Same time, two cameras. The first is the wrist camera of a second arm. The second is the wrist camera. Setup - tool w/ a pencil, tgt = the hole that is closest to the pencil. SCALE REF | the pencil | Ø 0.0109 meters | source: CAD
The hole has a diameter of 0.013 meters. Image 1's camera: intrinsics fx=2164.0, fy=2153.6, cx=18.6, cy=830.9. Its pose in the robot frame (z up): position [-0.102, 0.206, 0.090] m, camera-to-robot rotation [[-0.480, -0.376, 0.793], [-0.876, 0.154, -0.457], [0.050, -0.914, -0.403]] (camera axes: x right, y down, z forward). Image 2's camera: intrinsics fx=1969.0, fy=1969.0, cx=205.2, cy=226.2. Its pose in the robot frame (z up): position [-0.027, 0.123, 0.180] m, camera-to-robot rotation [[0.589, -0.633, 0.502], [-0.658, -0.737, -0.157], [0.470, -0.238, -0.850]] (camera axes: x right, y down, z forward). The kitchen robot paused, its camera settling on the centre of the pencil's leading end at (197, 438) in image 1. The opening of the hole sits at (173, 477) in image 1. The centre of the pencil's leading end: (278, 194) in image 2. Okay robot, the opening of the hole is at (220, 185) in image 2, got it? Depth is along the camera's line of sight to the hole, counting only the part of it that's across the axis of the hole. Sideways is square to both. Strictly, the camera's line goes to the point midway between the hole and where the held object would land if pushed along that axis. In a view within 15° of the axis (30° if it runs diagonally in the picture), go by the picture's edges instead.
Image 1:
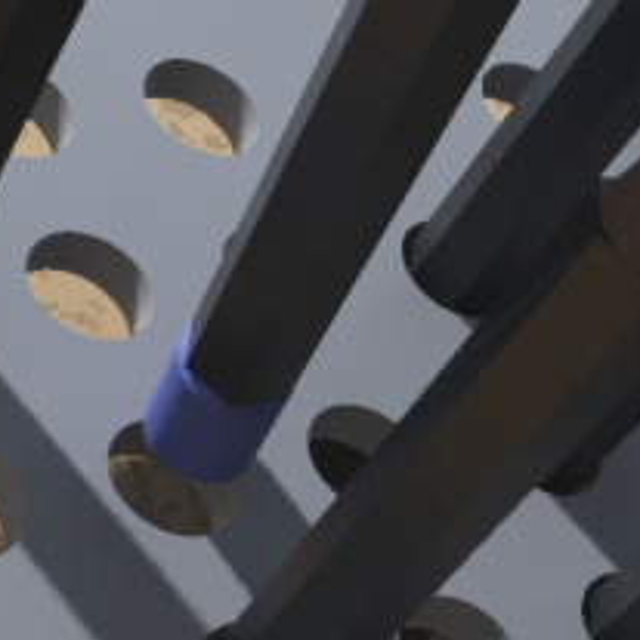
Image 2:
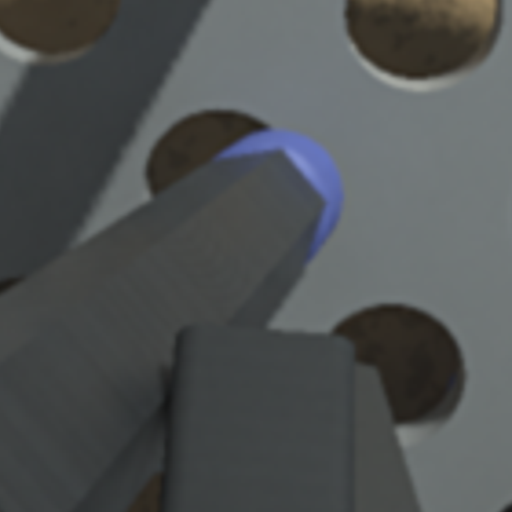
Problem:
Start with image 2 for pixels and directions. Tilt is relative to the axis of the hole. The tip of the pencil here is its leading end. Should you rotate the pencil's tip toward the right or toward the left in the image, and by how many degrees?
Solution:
Toward the left, 8°
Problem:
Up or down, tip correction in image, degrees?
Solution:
Up 6°
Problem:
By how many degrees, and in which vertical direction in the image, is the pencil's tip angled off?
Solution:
6° down
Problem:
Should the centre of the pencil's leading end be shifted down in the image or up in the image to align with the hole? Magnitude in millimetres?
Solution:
Up, 0.5 mm
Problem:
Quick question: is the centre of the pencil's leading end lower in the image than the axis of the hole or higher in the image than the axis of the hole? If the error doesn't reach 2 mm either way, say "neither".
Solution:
neither
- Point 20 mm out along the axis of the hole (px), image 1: (271, 337)
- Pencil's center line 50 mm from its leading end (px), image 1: (402, 55)
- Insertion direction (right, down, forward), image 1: [-0.35, 0.45, 0.82]
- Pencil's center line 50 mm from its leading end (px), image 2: (171, 295)
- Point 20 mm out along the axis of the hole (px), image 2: (214, 242)
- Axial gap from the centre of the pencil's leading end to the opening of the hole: 0.9 mm
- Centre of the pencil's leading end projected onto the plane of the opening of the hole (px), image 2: (278, 191)
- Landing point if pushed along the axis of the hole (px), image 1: (193, 444)
